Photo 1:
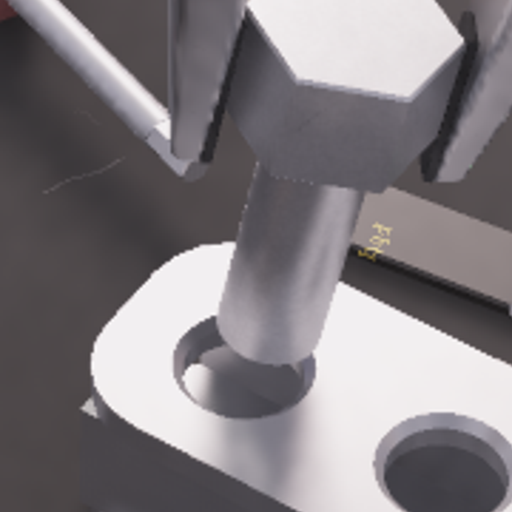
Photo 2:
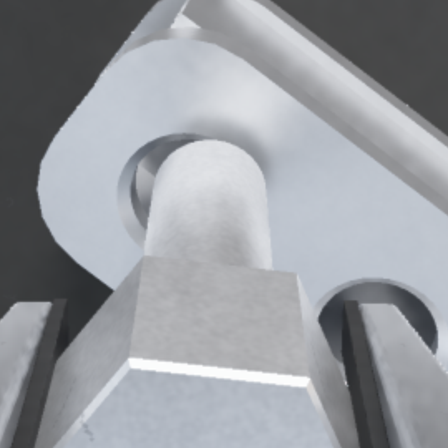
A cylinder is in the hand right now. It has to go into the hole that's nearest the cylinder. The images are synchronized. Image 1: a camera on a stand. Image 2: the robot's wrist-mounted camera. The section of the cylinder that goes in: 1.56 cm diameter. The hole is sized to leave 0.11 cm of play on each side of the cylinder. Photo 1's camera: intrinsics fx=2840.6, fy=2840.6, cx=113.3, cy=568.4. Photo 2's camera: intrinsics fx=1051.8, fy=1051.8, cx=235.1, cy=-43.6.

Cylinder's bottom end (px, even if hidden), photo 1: (266, 334)
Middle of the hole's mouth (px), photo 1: (244, 365)
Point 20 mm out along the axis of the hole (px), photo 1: (251, 270)
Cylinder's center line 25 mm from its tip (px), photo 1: (300, 213)
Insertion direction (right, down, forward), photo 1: [-0.02, 0.61, 0.79]
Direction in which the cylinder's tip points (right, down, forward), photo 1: [-0.15, 0.61, 0.78]
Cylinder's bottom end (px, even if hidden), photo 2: (209, 186)
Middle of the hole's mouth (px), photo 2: (188, 202)
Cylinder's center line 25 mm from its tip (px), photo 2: (206, 282)
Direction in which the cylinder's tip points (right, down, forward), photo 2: [-0.01, -0.24, 0.97]
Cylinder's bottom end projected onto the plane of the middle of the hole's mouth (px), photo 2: (212, 178)
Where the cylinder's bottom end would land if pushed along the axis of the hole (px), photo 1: (265, 344)
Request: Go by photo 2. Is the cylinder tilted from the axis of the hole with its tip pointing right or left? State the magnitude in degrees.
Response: 7° left
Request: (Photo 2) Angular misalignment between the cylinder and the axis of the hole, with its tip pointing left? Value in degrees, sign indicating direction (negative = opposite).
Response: 7
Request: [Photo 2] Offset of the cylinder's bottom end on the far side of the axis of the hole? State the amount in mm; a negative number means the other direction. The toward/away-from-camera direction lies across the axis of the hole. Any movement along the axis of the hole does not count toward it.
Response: -5
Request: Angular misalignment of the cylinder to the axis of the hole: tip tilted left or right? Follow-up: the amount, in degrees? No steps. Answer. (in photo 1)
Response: 8° left
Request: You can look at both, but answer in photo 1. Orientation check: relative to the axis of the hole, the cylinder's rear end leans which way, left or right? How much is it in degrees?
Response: 8° right
